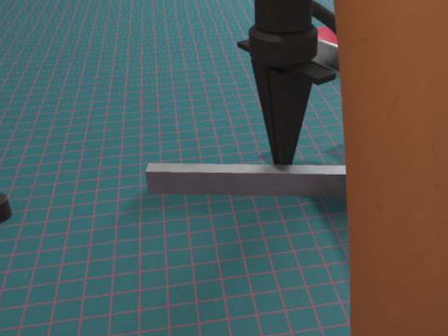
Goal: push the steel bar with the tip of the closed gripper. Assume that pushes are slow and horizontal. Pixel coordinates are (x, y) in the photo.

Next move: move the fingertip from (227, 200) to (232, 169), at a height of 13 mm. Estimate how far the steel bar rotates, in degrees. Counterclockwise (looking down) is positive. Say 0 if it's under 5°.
-20
